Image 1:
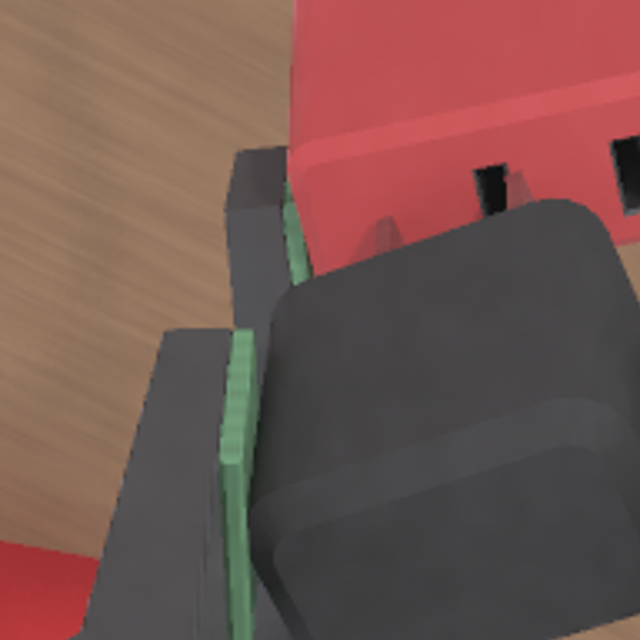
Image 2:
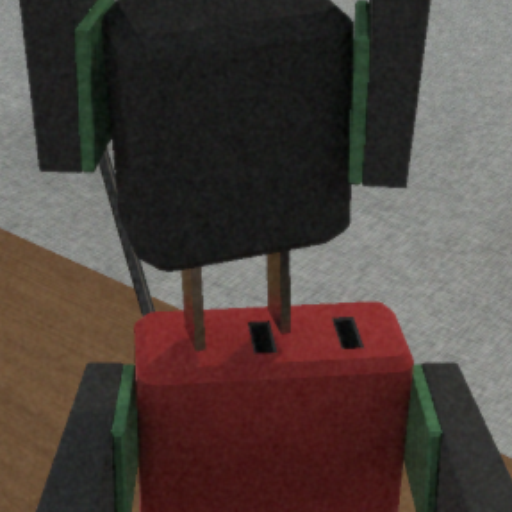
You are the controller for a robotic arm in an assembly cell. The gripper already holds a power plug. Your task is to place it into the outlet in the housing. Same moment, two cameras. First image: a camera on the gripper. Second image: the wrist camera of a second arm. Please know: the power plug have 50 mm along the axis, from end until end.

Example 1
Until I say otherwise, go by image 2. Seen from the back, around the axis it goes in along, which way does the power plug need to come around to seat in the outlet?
Clockwise
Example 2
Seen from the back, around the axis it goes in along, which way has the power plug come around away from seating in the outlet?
Counterclockwise
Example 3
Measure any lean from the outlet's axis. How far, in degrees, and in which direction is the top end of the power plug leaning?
3° to the left
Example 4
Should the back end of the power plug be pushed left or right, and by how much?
Right, 3°
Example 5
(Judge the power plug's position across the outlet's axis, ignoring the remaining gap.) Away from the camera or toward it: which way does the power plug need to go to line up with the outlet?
away
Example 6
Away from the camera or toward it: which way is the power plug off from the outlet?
toward
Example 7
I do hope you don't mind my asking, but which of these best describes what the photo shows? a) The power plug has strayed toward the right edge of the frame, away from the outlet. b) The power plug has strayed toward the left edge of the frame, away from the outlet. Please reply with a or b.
b
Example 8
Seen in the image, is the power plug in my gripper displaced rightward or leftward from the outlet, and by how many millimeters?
Leftward, 9.8 mm
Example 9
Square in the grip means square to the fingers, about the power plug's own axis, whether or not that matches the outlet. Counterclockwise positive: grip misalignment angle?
+22°
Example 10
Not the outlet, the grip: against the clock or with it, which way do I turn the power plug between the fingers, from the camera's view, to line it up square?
with
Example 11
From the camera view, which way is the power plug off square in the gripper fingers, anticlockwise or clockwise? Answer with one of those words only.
anticlockwise
